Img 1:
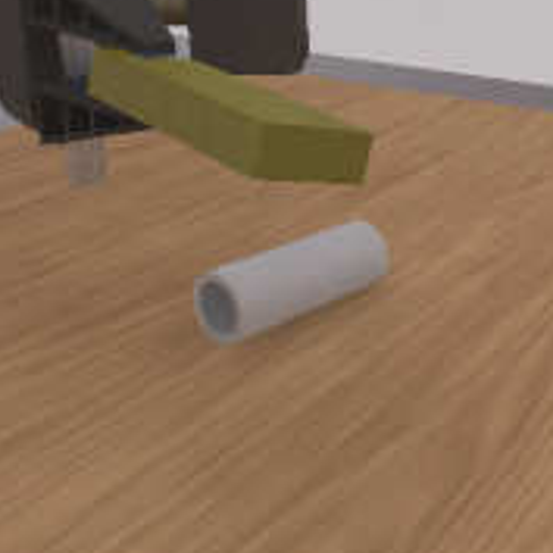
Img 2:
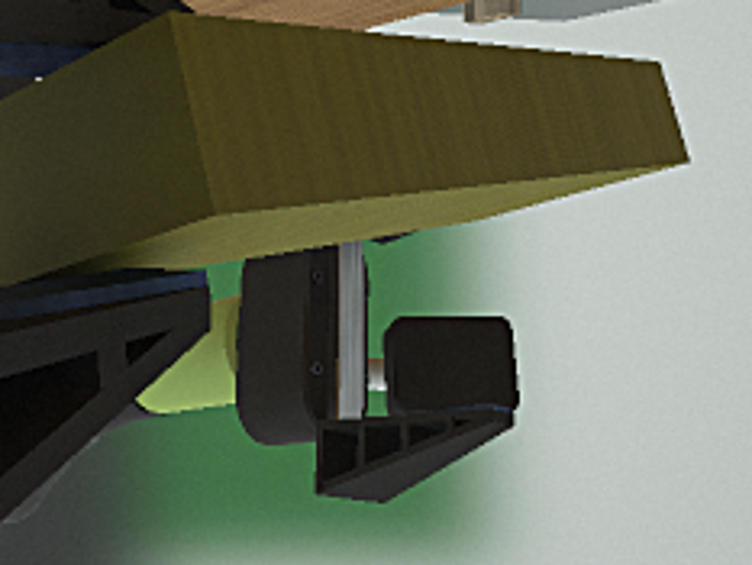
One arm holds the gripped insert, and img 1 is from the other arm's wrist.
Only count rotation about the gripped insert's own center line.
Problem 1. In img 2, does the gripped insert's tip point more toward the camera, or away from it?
away

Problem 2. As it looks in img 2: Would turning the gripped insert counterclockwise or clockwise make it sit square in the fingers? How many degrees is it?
13° clockwise

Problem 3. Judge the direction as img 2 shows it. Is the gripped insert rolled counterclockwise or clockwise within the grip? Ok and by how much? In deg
13° counterclockwise

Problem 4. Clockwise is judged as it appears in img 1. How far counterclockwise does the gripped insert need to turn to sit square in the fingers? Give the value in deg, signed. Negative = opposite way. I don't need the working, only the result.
13

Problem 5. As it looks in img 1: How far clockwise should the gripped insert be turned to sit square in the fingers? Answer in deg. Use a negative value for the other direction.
-13
